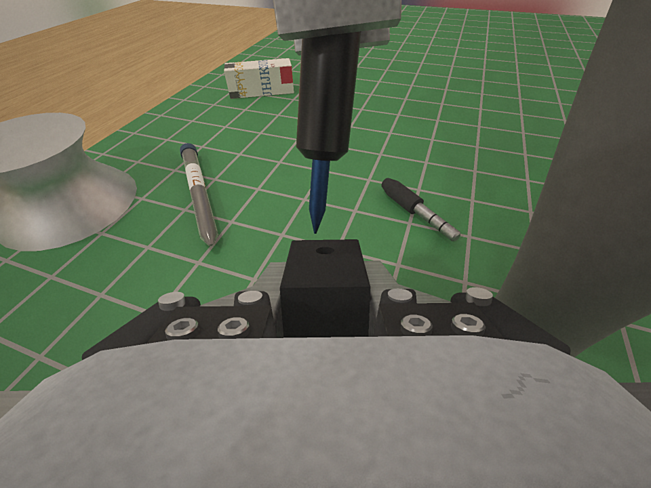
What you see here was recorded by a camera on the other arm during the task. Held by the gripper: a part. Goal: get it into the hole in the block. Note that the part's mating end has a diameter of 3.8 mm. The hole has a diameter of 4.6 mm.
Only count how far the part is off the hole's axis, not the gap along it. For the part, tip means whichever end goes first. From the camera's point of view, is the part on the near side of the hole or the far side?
The near side.
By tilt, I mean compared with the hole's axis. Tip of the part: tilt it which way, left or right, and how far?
6.1° to the right
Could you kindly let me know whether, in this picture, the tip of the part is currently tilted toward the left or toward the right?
The tip is tilted toward the left.
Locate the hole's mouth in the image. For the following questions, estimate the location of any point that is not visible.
(324, 250)
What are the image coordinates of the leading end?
(315, 233)
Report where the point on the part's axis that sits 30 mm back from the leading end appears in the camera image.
(326, 91)
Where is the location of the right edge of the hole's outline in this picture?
(334, 250)
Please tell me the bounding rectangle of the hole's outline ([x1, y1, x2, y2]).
[315, 246, 334, 254]
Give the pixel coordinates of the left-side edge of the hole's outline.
(315, 250)
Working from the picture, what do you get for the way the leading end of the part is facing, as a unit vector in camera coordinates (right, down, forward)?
[-0.09, 0.93, 0.34]
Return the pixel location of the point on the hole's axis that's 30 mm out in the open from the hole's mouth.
(322, 122)
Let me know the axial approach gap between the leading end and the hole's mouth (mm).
6.2 mm
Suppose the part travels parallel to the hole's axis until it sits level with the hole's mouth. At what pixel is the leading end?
(316, 257)
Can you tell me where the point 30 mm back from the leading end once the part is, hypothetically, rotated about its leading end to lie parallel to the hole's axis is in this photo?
(310, 90)
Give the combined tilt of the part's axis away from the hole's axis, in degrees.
6.5°
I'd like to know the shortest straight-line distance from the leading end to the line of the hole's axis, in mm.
4.7 mm
